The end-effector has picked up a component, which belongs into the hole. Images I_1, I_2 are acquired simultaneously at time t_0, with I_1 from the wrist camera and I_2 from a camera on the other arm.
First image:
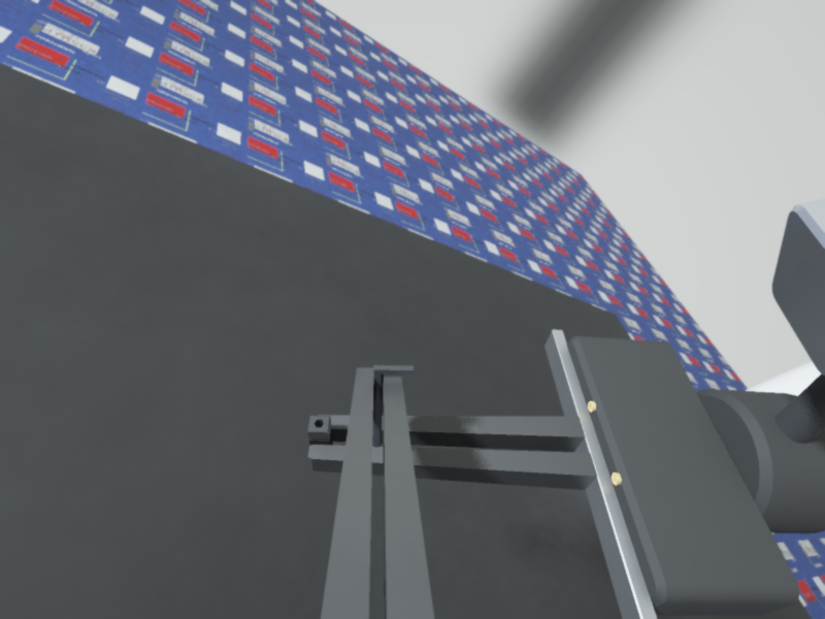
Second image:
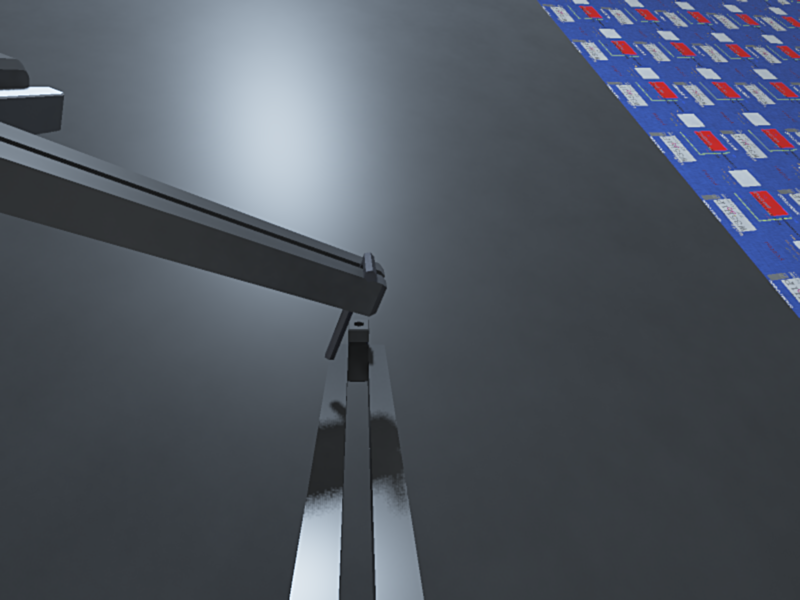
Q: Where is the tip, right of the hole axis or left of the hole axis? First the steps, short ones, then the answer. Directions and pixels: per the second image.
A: Tip at (329, 357), hole at (358, 324)
Gap along the axis ≈ 0.6 mm
Pushed straight in, it lands at (329, 359)
Its miss has a component of 29.0 px left
Scale that way ≈ 2.98 px/mm
Offset = 29.0 / 2.98 = 9.7 mm
=> left
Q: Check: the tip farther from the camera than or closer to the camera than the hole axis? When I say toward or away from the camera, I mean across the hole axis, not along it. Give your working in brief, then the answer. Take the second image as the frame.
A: The second image: tip at (329, 357), hole at (358, 324)
The first image: tip at (376, 444), hole at (319, 423)
Let g be the gap along the axis, d the offset away from the second image's camera, and s the offset to the right in the second image
s ≈ -9.8 mm
In the second image it looks -10.7 mm out along the axis: 0.88 g + 0.48 d + 0.02 s = -10.7
In the first image it looks 20.4 mm across the axis (right is positive): -0.98 d + 0.21 s = 20.4
Solving: g = 0.6 mm, d = -22.9 mm
=> closer
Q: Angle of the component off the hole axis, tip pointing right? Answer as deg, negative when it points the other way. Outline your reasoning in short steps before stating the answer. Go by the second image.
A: Tip at (329, 357)
30 mm back along its center line: (362, 274)
If it were straight, that would be at (328, 268)
The difference has a component of 34.0 px right
At about 3.51 px/mm, that's 34.0 / 3.51 = 9.7 mm
Its tail end leans asin(9.7 / 30) = 19° that way, so its tip points left
=> -19
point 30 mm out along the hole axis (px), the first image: (313, 378)
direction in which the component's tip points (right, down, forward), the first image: [-0.05, 0.89, 0.45]
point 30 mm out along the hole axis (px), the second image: (360, 245)
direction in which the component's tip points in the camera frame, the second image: [-0.38, 0.85, 0.37]
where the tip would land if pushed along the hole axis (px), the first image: (376, 445)
